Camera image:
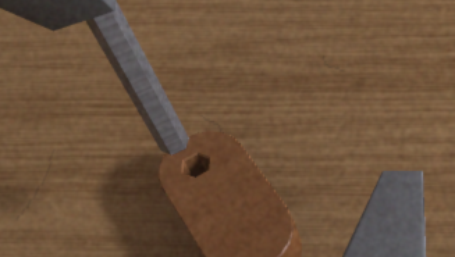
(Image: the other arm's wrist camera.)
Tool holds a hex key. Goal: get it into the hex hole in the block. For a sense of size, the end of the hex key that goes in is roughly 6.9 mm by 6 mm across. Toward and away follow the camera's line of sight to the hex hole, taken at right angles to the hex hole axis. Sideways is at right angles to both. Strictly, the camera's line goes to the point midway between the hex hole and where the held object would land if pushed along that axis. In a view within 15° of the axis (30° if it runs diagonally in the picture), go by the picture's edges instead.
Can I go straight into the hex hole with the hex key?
Not yet. Tilt the hex key's upper end 10° towards the camera, pivoting on its tip. Twist it 5° counterclockwise, as seen from its upper end. Shift the hex key 0.2 cm right and 0.4 cm away from the camera. Then guide it straight in.

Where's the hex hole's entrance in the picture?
[195, 164]

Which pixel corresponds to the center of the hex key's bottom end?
[175, 145]

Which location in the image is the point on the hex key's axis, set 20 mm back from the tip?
[139, 79]

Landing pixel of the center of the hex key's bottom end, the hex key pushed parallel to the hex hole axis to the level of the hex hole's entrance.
[195, 179]

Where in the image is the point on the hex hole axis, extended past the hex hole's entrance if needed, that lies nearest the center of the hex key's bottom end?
[176, 130]
